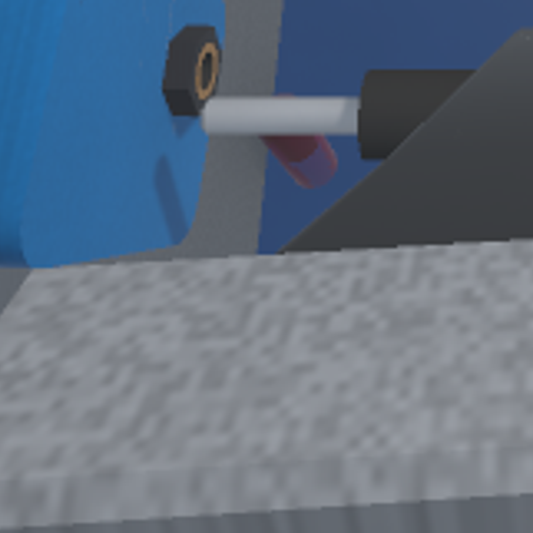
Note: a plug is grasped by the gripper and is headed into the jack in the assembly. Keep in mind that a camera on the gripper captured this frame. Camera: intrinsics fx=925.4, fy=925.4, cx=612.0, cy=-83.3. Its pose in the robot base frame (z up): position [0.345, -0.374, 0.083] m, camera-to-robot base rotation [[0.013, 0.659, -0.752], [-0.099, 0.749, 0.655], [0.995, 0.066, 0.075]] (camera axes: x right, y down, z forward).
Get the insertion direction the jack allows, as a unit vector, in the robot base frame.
[0.00, 0.00, -1.00]
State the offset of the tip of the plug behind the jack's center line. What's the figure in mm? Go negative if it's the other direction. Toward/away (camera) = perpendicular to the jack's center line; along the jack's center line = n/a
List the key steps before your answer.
Leading end at x=204, y=116, jack at x=206, y=70
Gap along the axis ≈ 3.4 mm
Pushed straight in, it lands at x=173, y=114
Its miss has a component of 26.8 px toward the viewer
Scale that way ≈ 3.07 px/mm
Offset = 26.8 / 3.07 = 8.7 mm
Final answer: -8.7
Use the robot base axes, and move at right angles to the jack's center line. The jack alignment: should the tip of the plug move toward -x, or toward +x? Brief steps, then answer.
Move toward the bottom of the picture ≈ -5.2 mm, along [0.80, 0.60, 0.00]
Move away from the viewer ≈ 8.7 mm, along [-0.60, 0.80, 0.00]
x: -5.2 × 0.8 + 8.7 × -0.6 = -9.4 mm
Final answer: -x
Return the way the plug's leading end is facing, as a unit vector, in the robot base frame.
[0.03, 0.06, -1.00]
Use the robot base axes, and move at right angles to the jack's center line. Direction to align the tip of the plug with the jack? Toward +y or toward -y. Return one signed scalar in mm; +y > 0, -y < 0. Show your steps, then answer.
Move toward the bottom of the picture ≈ -5.2 mm, along [0.80, 0.60, 0.00]
Move away from the viewer ≈ 8.7 mm, along [-0.60, 0.80, 0.00]
y: -5.2 × 0.6 + 8.7 × 0.8 = 3.8 mm
Final answer: 3.8
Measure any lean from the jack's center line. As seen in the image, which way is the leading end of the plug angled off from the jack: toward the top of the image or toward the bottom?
bottom
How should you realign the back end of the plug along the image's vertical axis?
Tilt it down
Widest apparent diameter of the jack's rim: 39 px
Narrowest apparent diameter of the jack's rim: 13 px
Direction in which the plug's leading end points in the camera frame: [-1.00, 0.00, -0.06]
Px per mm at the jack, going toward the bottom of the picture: 8.4
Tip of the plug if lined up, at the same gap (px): x=234, y=72
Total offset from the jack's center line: 10.2 mm
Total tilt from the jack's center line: 4°
